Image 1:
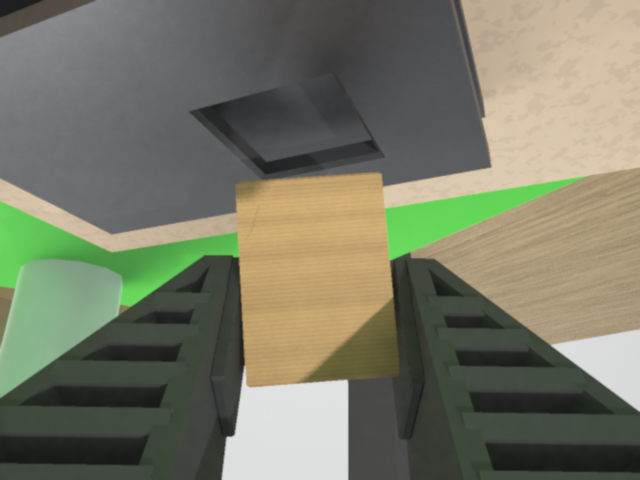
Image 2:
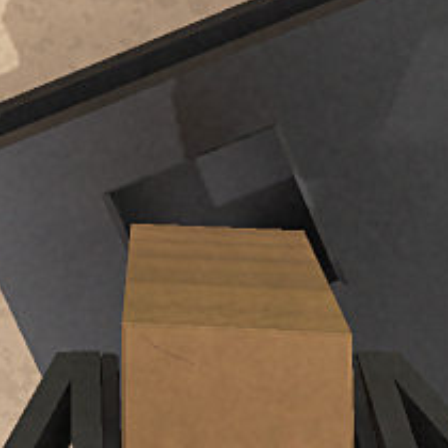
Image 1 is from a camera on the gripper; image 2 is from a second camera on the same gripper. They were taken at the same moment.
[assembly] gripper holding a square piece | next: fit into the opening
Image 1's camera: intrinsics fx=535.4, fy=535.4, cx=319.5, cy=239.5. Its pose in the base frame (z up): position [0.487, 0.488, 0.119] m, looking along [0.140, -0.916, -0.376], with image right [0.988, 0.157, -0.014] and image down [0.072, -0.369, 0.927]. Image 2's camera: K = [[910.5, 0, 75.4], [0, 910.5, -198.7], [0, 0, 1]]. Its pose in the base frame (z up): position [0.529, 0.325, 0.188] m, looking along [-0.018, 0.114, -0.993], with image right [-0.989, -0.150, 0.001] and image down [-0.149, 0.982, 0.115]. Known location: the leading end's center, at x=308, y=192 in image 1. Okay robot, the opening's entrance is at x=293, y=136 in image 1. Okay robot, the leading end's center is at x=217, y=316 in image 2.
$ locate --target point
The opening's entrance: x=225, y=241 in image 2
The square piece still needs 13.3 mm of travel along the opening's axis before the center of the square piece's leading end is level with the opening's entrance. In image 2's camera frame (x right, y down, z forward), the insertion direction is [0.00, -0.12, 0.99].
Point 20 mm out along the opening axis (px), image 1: x=289, y=231
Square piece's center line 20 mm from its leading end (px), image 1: x=317, y=305
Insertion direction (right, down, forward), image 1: [0.01, -0.93, 0.38]
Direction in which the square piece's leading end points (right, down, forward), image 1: [-0.08, -0.99, 0.14]
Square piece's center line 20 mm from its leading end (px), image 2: x=228, y=393
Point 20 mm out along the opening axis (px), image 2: x=251, y=335
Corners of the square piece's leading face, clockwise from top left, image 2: x=134, y=226, x=299, y=232, x=303, y=410, x=133, y=400
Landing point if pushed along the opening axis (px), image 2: x=203, y=255
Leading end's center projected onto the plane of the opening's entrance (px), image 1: x=310, y=129

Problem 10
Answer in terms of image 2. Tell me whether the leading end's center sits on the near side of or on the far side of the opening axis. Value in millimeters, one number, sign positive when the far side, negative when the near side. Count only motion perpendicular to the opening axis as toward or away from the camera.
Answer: 1

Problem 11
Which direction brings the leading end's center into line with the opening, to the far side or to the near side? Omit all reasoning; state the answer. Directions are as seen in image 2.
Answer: Near side

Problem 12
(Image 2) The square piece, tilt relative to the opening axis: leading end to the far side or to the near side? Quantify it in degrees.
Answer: 15 deg to the far side

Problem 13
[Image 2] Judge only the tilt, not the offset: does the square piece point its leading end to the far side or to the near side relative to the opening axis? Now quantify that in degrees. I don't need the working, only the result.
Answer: 15 deg to the far side

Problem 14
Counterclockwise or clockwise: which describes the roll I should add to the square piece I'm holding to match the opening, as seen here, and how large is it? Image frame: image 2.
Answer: Counterclockwise, 23°.

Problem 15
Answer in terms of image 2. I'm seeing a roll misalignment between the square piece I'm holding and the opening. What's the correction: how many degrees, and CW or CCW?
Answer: 23° CCW

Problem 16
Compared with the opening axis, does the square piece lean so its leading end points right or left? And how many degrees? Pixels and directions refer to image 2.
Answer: 2 deg right

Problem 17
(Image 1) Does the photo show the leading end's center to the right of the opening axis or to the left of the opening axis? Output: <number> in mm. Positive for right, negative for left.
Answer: 3

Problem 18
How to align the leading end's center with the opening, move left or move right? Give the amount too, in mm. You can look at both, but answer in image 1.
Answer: 3 mm left
